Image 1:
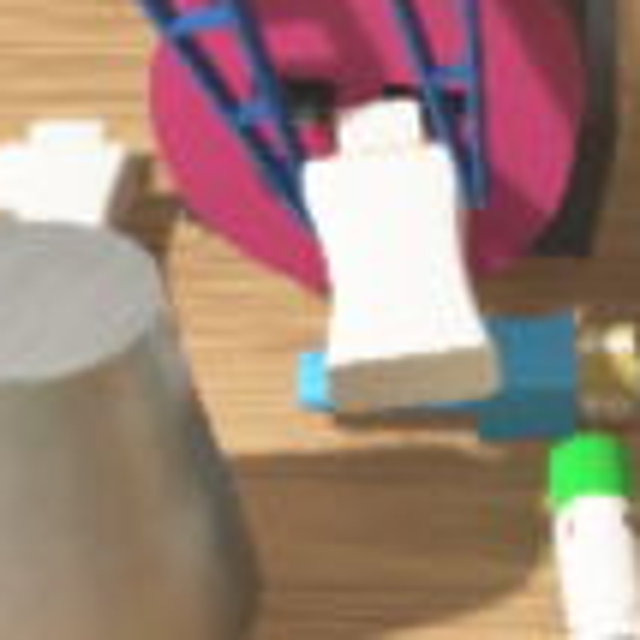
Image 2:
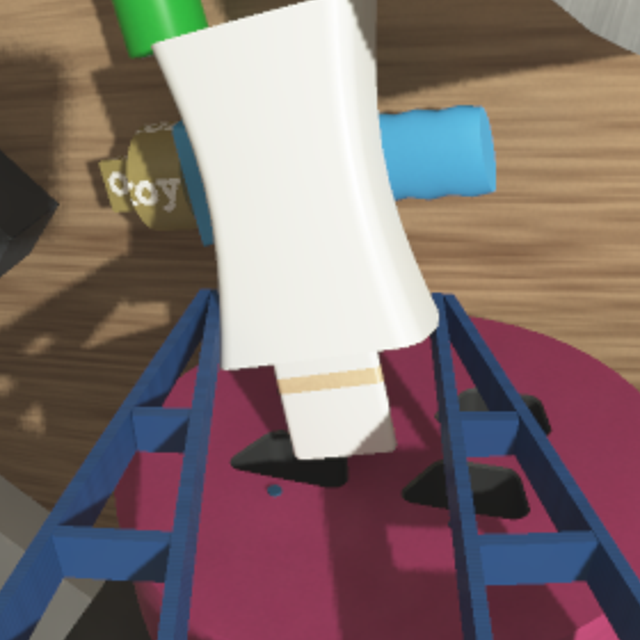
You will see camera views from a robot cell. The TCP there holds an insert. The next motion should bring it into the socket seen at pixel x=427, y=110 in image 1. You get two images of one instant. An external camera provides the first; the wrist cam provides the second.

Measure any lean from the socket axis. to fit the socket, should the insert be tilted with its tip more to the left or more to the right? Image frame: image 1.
right

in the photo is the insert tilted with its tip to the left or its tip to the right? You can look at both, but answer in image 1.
left

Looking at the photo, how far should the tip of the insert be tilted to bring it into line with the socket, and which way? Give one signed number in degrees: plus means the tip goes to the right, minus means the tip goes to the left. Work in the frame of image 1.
20°

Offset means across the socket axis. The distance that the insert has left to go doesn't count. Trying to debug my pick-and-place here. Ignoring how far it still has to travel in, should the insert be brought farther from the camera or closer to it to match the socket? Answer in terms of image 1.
Closer

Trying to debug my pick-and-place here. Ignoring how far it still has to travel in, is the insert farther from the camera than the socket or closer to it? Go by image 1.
Farther

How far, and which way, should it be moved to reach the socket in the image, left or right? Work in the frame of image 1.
8.0 mm right

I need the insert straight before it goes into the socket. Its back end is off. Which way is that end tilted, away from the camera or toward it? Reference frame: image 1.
Away from the camera.
